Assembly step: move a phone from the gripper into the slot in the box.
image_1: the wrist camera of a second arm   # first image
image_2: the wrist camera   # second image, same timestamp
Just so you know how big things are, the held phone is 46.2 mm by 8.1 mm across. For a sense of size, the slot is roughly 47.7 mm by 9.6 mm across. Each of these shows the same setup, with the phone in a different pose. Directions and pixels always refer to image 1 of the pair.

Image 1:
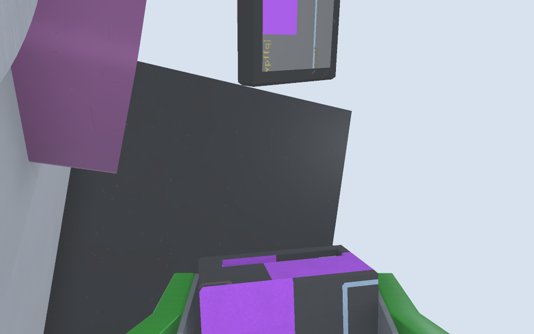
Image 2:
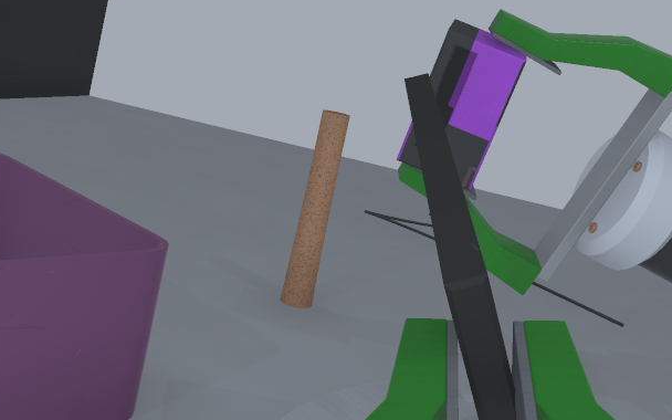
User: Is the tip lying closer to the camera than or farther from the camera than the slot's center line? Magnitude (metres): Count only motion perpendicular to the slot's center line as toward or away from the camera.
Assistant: 0.000 m

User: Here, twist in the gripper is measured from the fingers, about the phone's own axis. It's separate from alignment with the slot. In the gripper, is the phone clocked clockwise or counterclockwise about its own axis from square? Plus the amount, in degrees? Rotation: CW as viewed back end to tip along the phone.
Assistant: counterclockwise, 13°

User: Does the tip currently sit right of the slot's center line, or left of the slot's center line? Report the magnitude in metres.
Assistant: right, 0.005 m
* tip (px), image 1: (290, 82)

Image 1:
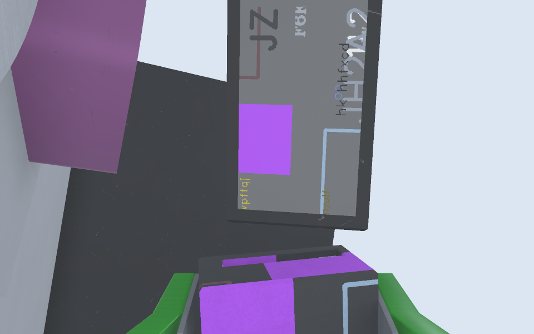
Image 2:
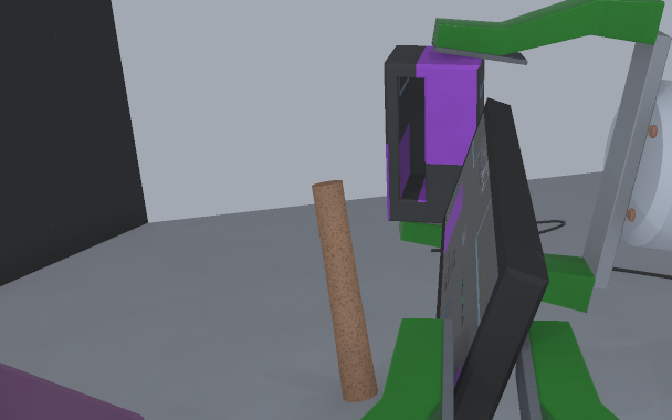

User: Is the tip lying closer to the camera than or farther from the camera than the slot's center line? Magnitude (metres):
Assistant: closer, 0.024 m

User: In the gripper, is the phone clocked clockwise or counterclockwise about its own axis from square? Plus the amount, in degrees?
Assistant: clockwise, 19°

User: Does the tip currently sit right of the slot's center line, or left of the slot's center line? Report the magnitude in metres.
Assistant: right, 0.005 m
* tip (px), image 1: (295, 223)

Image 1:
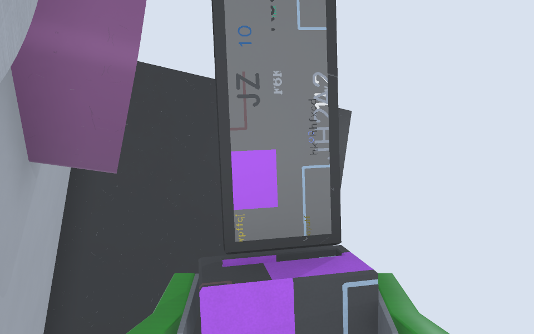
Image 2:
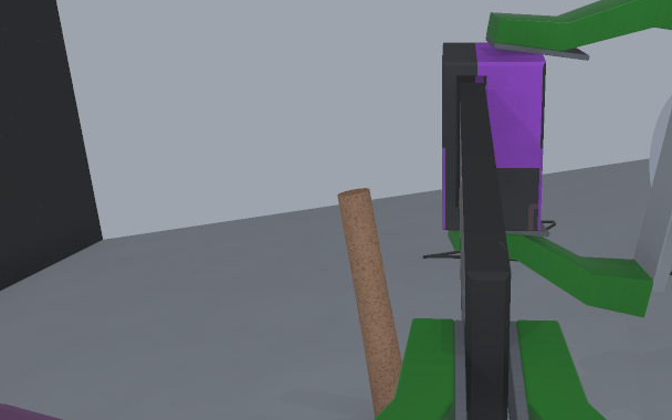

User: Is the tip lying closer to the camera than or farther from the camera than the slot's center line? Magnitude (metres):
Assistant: 0.000 m

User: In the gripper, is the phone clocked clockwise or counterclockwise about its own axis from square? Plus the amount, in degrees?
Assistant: 0°

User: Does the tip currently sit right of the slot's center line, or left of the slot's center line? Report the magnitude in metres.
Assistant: 0.000 m
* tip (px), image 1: (282, 247)

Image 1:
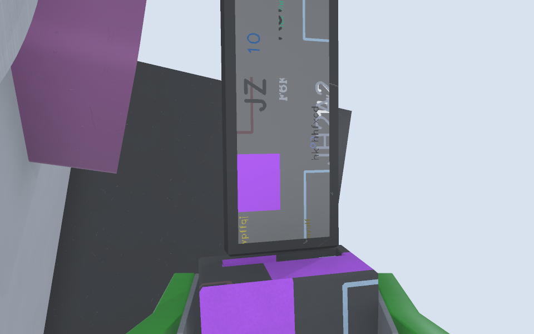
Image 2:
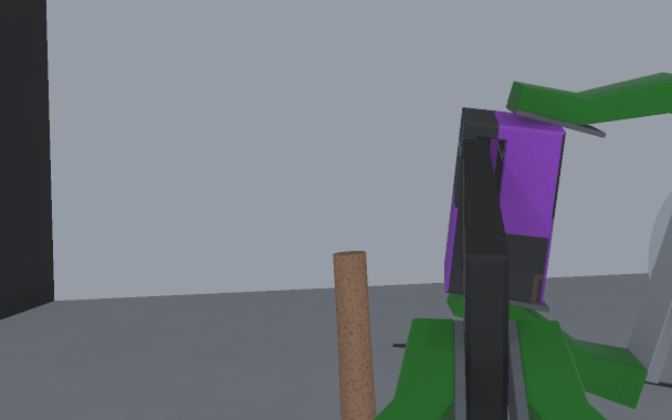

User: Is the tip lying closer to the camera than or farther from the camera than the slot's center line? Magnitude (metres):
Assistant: farther, 0.003 m

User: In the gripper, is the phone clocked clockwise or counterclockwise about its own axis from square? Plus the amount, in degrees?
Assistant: 0°

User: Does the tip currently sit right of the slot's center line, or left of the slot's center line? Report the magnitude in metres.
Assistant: 0.000 m
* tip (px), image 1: (282, 250)

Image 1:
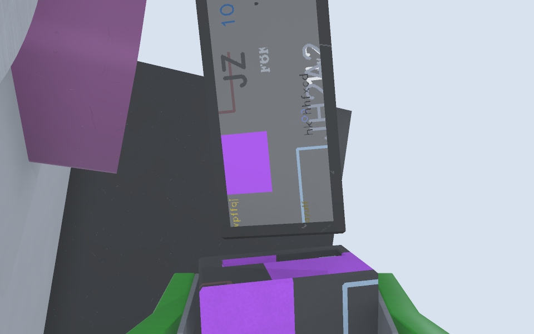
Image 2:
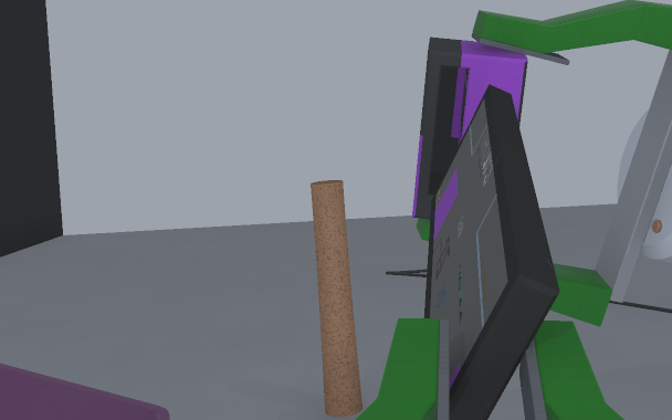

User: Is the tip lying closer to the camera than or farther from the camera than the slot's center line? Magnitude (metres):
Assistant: closer, 0.008 m

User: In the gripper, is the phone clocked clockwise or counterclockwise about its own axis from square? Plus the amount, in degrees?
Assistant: clockwise, 25°

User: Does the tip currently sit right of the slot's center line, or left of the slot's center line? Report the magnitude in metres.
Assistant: right, 0.001 m
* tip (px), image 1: (283, 234)
